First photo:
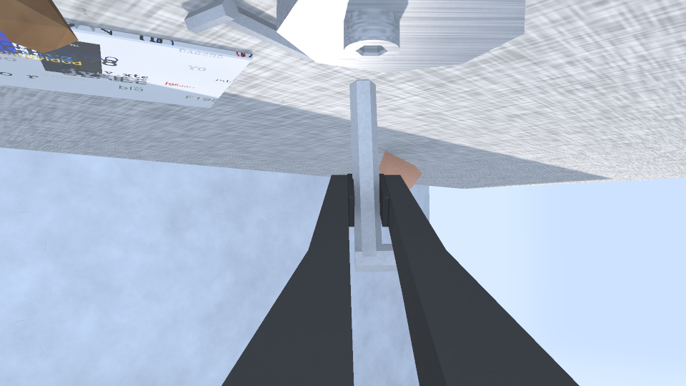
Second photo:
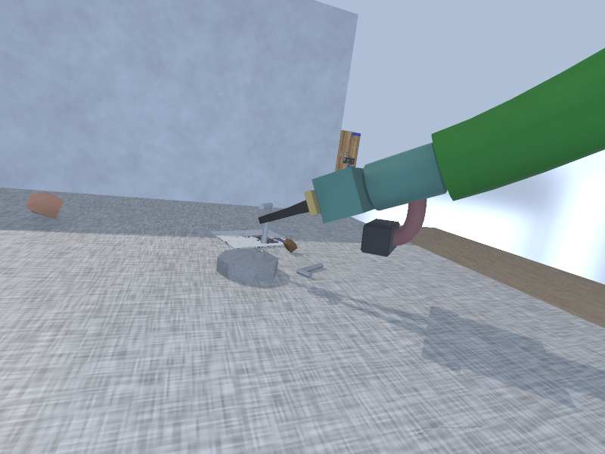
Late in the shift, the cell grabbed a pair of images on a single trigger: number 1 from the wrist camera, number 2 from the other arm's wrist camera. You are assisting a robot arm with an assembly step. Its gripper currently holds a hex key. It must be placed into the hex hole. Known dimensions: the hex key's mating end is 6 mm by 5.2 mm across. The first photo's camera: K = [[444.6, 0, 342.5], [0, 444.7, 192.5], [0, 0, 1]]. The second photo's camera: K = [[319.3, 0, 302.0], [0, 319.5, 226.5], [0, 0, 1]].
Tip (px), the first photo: [362, 83]
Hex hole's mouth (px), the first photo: [371, 51]
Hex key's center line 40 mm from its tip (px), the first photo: [368, 260]
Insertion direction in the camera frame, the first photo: [0.00, -1.00, 0.06]
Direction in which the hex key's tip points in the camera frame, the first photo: [-0.03, -0.99, 0.12]
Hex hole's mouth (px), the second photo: [259, 250]
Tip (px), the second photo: [263, 243]
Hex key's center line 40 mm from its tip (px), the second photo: [269, 205]
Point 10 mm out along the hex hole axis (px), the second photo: [260, 241]
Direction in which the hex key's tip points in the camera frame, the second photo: [-0.18, 0.95, 0.26]
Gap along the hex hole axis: 0.84 cm
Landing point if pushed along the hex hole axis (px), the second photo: [262, 250]
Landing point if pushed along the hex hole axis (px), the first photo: [362, 47]
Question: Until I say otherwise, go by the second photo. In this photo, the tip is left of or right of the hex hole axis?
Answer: Right
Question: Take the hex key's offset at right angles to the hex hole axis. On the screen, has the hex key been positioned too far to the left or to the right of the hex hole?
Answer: It has been positioned too far to the right.
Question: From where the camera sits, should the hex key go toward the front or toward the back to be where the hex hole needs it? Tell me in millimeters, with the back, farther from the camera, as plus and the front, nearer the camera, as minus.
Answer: -0.7 mm
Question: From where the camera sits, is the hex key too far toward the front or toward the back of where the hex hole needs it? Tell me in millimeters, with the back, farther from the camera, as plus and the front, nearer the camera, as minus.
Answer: +0.7 mm
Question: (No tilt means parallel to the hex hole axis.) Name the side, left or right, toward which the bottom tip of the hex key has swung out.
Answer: left
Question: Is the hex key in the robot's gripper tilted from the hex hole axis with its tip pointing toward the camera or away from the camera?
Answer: Away
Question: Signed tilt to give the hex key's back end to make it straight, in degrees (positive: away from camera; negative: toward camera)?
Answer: +3.4°
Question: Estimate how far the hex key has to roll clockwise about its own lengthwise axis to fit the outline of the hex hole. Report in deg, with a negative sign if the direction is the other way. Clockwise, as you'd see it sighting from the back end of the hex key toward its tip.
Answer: 1.0
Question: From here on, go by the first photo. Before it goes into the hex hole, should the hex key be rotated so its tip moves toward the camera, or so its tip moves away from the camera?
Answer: It should be rotated so its tip moves toward the camera.
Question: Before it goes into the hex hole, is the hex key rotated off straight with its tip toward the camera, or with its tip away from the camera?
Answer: It's rotated with its tip away from the camera.
